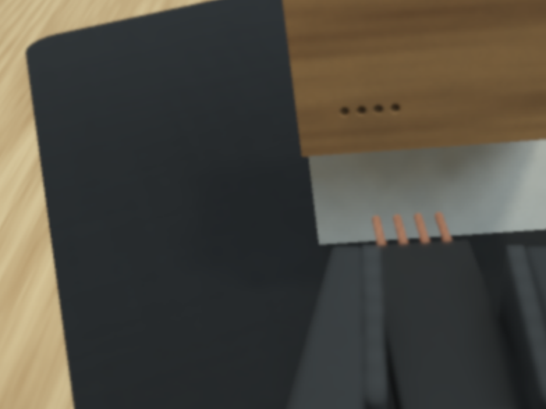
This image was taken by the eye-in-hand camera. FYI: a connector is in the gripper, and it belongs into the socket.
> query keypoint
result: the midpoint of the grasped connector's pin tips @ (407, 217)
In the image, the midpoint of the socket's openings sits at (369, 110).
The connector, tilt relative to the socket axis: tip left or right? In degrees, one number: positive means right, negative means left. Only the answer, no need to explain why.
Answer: -6

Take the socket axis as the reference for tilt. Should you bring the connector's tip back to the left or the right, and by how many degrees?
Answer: The right, 6°

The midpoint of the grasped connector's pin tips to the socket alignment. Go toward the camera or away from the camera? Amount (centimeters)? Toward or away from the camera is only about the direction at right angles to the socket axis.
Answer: Away, 0.13 cm

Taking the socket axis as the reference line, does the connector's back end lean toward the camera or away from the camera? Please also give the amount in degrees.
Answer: Toward, 3 deg

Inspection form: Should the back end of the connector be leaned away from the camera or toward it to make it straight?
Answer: The back end should be leaned 3° away from the camera.

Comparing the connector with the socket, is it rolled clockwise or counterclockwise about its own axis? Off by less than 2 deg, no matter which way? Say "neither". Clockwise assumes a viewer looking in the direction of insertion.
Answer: Clockwise

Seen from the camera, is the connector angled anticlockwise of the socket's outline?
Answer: No
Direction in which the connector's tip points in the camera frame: [-0.10, -0.37, 0.92]
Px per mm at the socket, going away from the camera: 5.8
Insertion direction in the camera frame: [0.00, -0.43, 0.91]
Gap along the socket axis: 2.88 cm
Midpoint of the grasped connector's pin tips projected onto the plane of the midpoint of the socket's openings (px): (396, 100)
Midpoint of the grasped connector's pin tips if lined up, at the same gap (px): (374, 228)
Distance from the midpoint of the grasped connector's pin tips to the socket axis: 0.43 cm
